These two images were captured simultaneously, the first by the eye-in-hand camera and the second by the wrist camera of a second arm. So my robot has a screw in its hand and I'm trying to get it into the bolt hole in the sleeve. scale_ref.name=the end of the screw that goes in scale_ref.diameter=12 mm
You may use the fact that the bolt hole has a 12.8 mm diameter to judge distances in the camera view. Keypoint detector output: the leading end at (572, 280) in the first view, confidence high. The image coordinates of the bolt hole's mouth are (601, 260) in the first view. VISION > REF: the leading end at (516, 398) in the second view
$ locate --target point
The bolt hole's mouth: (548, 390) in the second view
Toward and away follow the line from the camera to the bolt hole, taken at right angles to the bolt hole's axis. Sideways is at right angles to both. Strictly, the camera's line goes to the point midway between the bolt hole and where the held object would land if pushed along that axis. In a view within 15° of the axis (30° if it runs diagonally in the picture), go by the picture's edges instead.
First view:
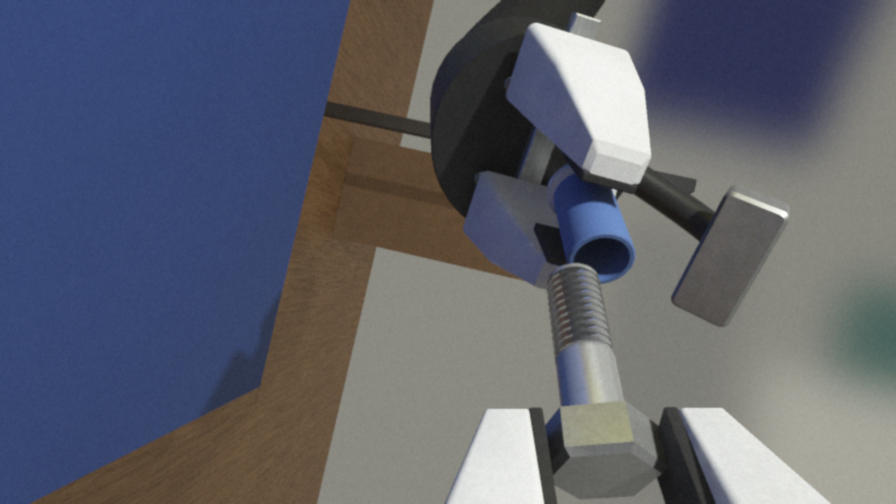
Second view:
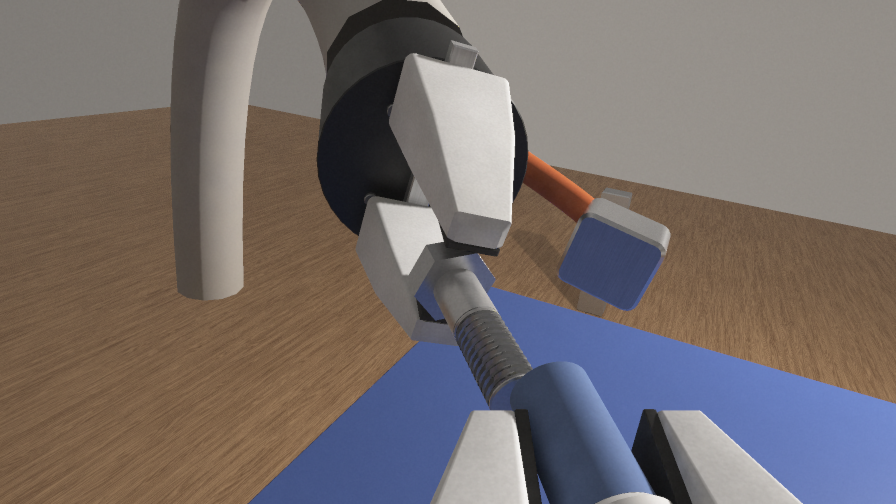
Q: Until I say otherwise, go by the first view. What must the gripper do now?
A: Tilt the screw's rear end 2.9° to the right and 5.3° toward the viewer, pivoting on its leading end. Move the screw 7.4 mm to the right. Then push it straight in.
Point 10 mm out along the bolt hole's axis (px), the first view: (610, 289)
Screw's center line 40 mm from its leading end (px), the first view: (598, 445)
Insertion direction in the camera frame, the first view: [0.03, -0.62, 0.79]
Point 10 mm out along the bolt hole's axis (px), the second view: (530, 353)
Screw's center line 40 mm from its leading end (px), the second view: (452, 281)
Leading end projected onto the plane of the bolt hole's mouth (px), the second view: (524, 415)
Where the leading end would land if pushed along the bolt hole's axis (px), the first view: (569, 268)
